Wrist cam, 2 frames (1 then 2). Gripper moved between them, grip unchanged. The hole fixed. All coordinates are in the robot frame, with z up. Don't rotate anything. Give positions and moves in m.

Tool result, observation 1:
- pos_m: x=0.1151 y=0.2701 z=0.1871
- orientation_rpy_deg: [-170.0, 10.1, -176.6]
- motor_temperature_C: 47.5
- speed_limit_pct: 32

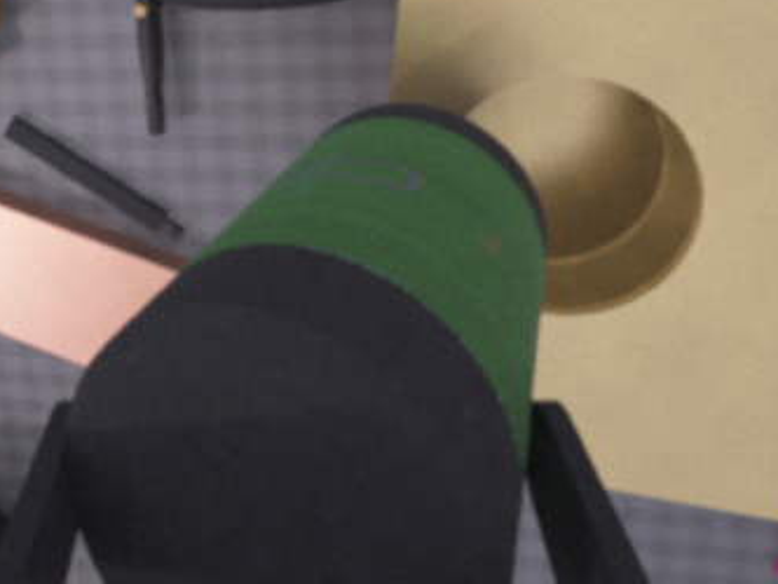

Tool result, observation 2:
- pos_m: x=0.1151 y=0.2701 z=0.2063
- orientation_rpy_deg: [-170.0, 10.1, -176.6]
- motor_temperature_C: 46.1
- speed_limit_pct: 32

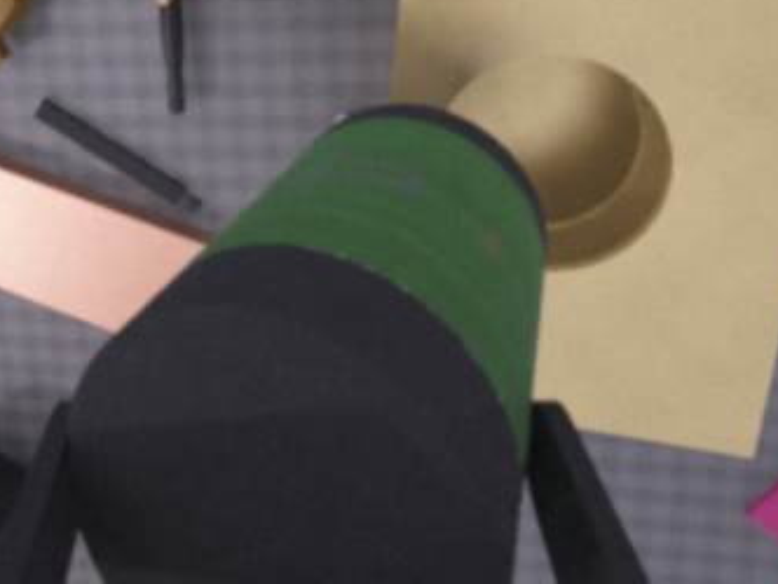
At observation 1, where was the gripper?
x=0.1151 y=0.2701 z=0.1871
